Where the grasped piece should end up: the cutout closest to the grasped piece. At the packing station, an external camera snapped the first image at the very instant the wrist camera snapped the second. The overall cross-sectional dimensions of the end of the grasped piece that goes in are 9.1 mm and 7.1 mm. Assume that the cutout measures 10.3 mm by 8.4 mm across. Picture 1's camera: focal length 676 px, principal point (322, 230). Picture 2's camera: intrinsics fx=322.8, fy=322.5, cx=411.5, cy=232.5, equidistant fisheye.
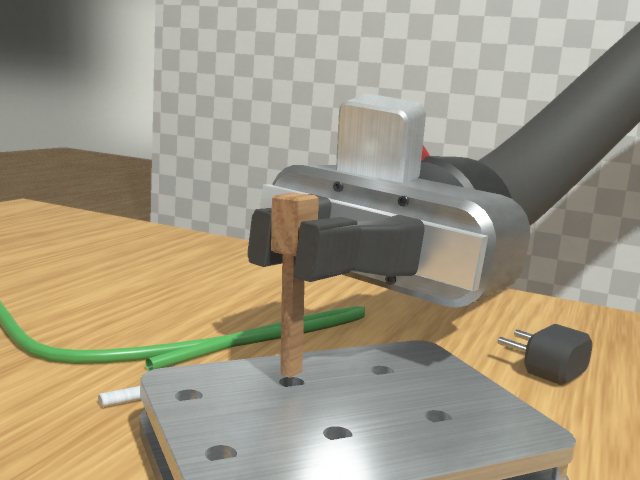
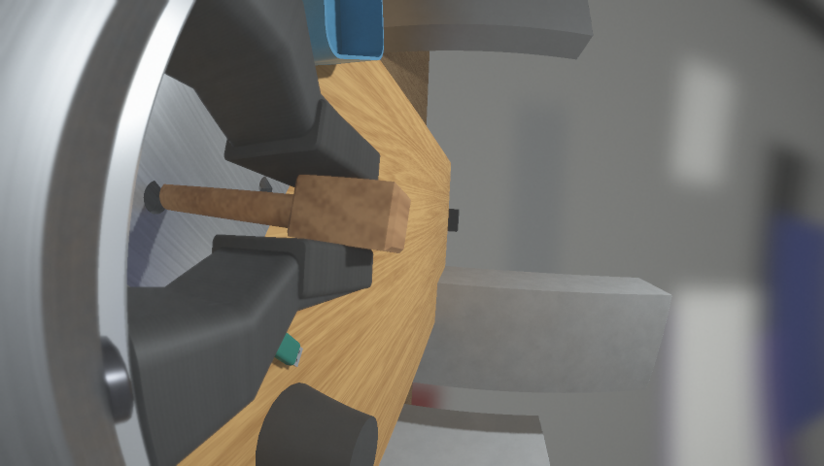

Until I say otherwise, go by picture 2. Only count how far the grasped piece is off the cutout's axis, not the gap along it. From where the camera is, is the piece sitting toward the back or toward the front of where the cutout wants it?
back
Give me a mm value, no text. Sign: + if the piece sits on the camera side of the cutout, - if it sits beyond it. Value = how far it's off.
-2.2
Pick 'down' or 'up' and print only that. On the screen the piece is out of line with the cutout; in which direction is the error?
up
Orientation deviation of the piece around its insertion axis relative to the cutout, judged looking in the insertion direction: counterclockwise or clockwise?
counterclockwise
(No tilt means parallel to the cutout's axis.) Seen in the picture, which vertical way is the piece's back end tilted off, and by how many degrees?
Down, 3°
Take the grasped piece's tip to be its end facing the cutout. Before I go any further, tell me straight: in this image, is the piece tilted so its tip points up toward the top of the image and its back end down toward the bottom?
Yes
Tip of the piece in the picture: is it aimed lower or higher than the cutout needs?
higher
